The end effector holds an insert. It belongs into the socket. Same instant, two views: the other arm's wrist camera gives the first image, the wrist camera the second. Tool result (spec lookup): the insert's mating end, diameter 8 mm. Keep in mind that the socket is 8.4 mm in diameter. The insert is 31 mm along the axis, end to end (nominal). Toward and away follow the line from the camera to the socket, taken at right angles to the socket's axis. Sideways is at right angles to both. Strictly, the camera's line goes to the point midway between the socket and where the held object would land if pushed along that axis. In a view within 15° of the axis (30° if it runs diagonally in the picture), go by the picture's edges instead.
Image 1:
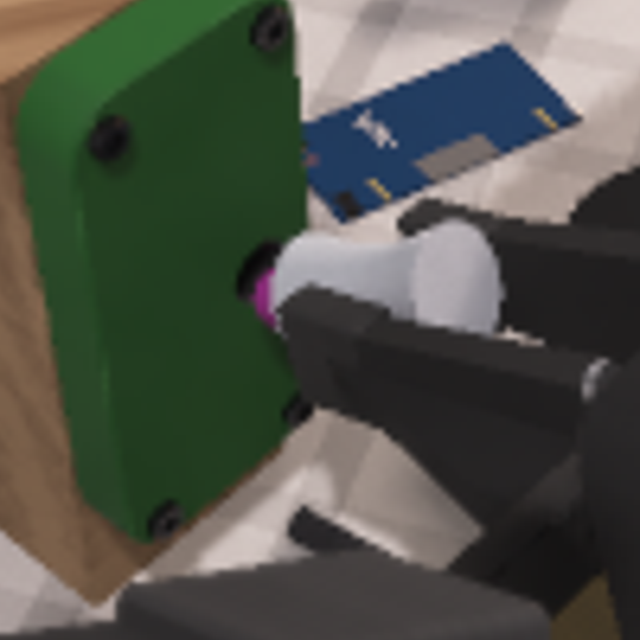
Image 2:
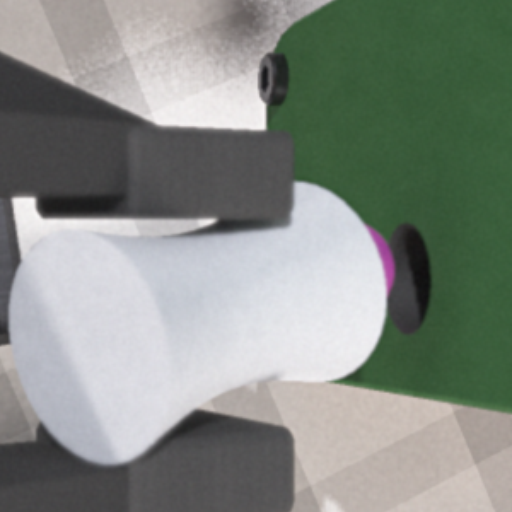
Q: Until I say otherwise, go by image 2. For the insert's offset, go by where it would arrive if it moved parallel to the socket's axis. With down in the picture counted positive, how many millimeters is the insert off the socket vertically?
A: -1.2 mm
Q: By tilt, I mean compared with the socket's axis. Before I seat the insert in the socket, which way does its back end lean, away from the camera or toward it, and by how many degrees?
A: Toward the camera, by 30 degrees.
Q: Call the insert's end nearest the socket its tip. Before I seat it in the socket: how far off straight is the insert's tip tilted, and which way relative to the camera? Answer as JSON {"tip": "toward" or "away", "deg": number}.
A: {"tip": "away", "deg": 30}
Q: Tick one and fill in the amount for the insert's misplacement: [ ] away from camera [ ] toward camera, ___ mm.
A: Away from camera, 1.9 mm
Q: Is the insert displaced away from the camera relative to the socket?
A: Yes
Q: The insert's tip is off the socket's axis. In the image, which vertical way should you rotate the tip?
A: Down
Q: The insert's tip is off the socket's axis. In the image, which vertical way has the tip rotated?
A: Up
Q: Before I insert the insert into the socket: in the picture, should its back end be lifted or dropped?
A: Lifted
